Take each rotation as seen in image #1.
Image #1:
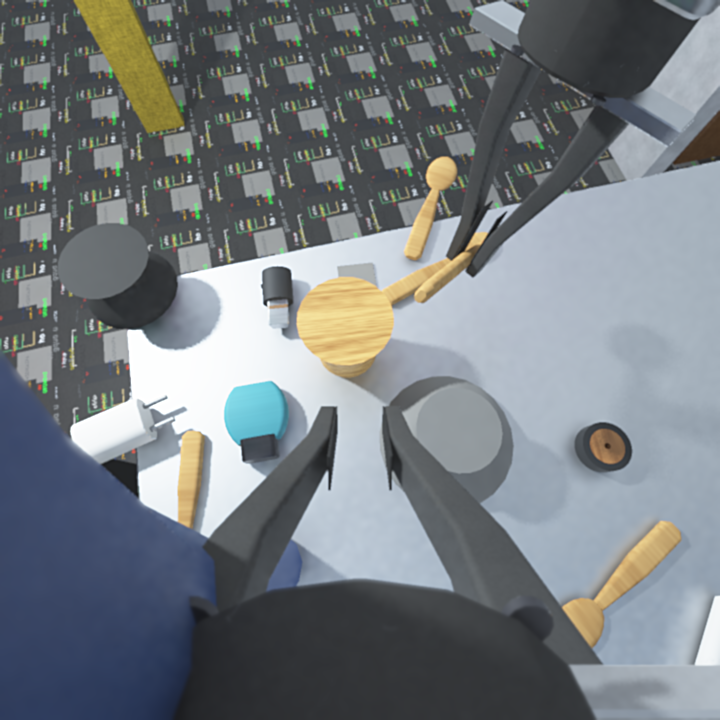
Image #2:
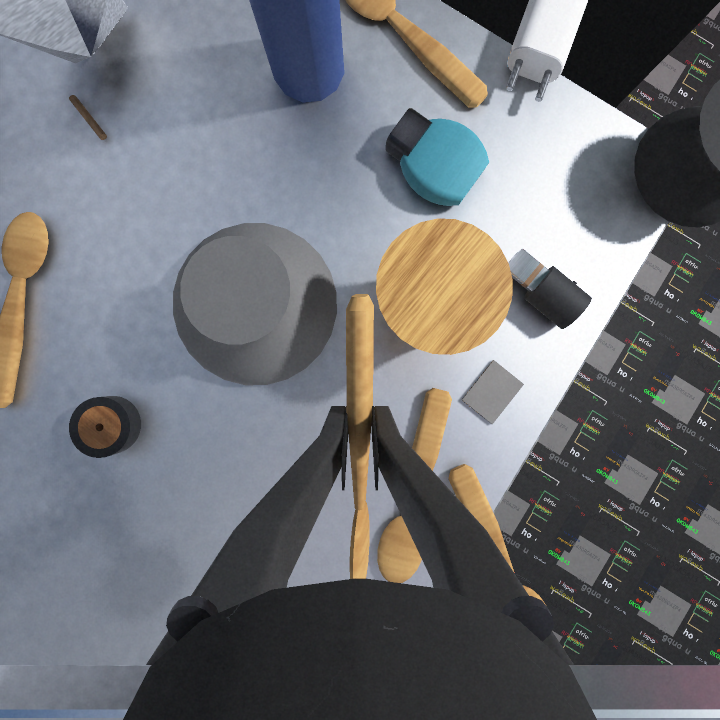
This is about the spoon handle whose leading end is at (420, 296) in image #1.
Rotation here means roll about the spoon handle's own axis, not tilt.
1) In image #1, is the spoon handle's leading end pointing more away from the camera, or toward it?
toward

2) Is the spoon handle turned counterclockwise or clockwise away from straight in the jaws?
clockwise

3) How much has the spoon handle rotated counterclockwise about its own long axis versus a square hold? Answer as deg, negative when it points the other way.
-11
